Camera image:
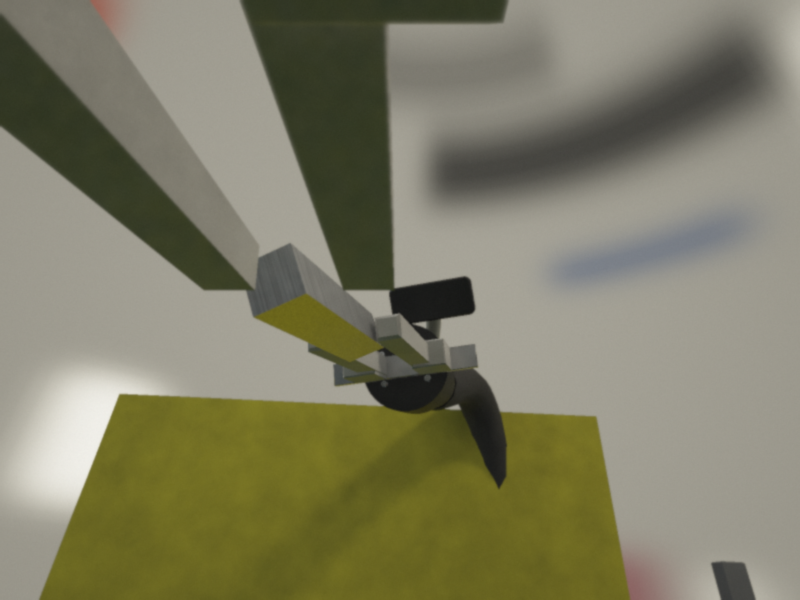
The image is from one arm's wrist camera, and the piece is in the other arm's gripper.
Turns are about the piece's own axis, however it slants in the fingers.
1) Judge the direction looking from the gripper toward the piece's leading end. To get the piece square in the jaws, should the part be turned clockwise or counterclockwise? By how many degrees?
15 degrees counterclockwise
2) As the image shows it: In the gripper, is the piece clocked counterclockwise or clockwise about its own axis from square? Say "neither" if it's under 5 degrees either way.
counterclockwise
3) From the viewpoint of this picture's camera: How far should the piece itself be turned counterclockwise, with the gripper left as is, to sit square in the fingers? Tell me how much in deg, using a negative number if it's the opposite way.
-15
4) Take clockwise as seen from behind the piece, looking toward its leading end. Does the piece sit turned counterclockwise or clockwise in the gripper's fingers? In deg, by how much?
15 degrees clockwise
